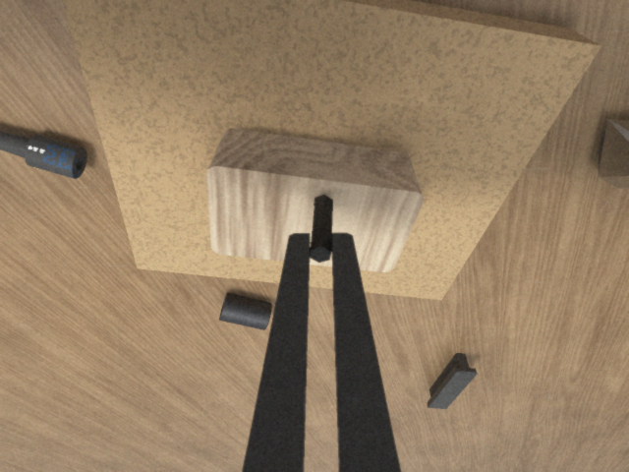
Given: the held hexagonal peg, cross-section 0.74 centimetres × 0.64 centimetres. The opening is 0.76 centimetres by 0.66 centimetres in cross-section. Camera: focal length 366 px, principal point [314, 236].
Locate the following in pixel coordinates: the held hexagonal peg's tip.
[323, 203]
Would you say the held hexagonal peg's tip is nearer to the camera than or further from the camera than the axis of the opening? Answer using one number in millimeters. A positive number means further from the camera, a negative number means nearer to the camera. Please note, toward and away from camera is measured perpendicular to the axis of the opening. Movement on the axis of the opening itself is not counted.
-2
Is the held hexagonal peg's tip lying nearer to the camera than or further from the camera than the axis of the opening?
Nearer
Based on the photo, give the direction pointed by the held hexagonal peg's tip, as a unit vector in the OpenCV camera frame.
[0.06, -0.68, 0.73]
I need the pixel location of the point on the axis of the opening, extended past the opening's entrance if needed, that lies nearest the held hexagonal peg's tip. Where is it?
[323, 206]
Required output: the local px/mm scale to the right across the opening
2.8
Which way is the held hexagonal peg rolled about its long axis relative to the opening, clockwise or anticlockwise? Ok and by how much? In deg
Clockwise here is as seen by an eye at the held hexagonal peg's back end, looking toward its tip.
Anticlockwise, 2 degrees
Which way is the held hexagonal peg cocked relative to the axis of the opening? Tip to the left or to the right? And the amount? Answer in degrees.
Right, 2 degrees
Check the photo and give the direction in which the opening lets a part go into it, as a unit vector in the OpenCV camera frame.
[0.01, -0.68, 0.73]
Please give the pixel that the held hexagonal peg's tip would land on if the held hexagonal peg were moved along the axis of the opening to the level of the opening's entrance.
[323, 199]
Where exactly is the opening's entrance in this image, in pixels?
[323, 202]
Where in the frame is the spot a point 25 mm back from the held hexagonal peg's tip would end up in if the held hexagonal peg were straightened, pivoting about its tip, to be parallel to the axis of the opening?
[323, 253]
